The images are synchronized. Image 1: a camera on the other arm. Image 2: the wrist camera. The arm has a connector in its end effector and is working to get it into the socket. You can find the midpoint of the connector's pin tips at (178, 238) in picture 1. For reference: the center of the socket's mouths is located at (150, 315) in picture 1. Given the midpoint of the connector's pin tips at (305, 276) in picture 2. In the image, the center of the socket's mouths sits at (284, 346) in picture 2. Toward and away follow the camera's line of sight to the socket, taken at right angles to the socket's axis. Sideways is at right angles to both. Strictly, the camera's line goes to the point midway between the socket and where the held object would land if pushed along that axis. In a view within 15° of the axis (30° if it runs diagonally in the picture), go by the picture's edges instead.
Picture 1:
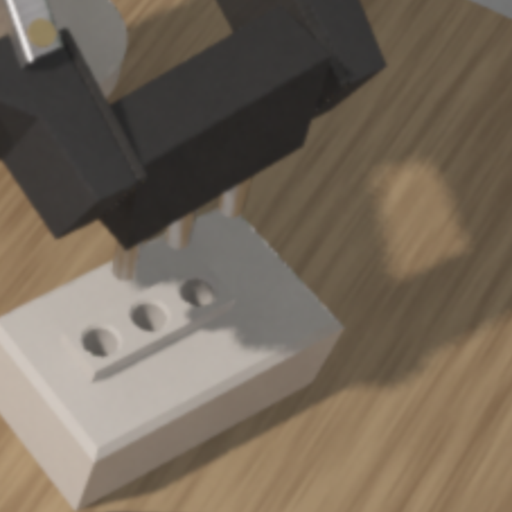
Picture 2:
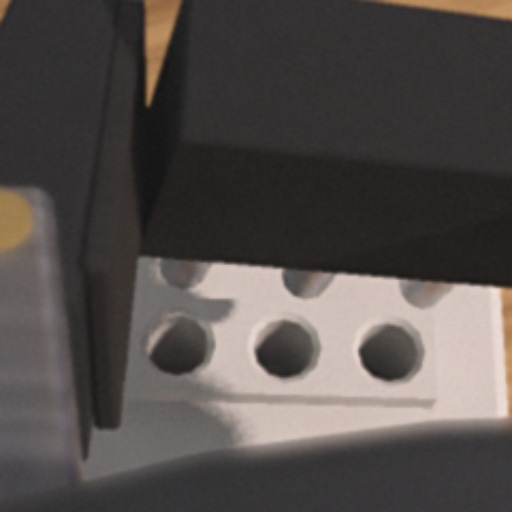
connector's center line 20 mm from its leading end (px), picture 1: (193, 170)
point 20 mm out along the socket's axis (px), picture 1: (174, 251)
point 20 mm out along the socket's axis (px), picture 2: (301, 287)
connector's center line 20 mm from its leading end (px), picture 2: (359, 199)
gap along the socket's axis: 23.7 mm
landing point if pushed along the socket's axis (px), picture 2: (284, 348)
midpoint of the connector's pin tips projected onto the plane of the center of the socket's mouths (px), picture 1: (149, 314)

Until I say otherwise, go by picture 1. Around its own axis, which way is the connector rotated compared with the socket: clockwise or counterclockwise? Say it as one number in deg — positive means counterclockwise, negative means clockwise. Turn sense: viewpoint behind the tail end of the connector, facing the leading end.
0

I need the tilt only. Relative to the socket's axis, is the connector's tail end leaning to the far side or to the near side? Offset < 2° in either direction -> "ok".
near side

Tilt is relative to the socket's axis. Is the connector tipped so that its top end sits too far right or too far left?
left

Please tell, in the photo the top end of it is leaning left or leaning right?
left

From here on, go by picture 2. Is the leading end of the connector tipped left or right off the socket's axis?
left

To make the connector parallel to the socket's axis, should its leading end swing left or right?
right
